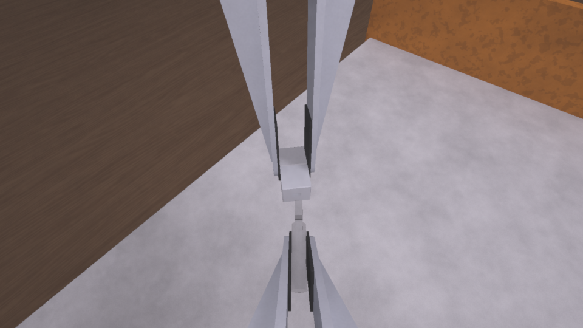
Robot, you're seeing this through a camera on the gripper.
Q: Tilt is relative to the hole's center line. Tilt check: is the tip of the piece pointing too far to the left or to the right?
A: right
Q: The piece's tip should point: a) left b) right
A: a
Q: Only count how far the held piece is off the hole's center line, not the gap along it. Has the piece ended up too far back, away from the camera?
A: Yes
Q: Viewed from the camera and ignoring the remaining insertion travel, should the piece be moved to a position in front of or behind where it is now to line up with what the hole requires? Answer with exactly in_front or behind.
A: in_front
